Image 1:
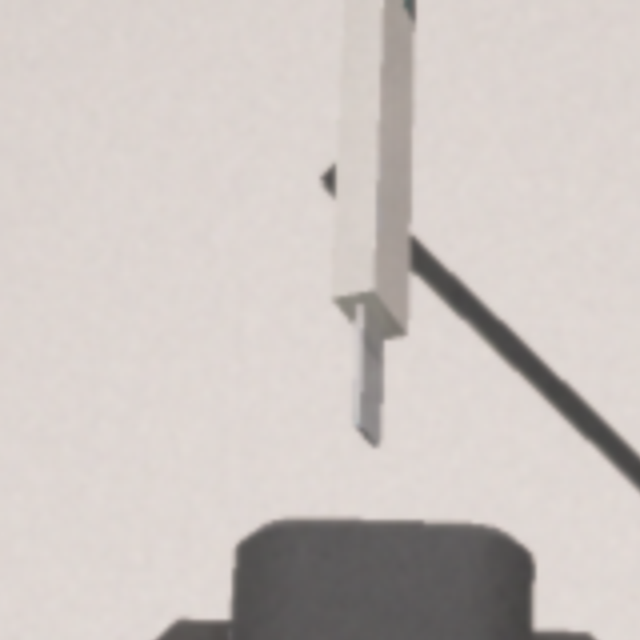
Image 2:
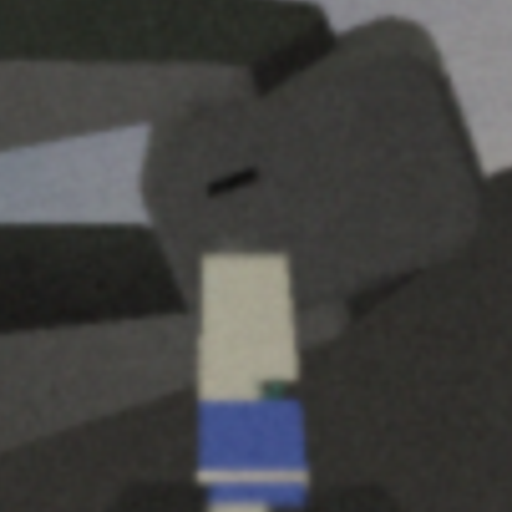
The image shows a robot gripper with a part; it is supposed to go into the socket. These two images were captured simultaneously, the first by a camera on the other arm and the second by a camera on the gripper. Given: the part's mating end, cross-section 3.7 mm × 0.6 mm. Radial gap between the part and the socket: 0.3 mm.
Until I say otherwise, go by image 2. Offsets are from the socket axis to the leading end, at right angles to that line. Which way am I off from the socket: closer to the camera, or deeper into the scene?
Deeper into the scene.

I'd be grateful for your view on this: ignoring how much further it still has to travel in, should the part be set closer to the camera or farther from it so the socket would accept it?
closer

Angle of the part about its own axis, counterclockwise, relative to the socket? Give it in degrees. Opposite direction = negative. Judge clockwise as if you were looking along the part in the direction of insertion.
-22

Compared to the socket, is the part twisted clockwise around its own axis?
yes

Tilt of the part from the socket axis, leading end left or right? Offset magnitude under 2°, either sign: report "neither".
neither

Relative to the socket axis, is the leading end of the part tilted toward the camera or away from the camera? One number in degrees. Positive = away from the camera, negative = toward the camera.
1

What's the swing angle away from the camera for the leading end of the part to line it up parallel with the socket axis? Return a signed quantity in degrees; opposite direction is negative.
-1
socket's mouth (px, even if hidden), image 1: (320, 559)
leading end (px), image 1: (366, 436)
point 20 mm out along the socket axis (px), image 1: (335, 281)
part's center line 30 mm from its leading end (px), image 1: (378, 69)
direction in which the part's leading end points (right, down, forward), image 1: [-0.01, 0.94, -0.34]
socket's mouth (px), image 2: (232, 182)
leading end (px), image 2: (243, 241)
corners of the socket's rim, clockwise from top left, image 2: (206, 185), (253, 167), (258, 179), (211, 197)
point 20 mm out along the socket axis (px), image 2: (227, 258)
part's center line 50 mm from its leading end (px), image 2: (252, 481)
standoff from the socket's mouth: 8.6 mm
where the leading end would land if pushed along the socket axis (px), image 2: (244, 209)
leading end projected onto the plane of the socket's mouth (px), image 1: (361, 561)
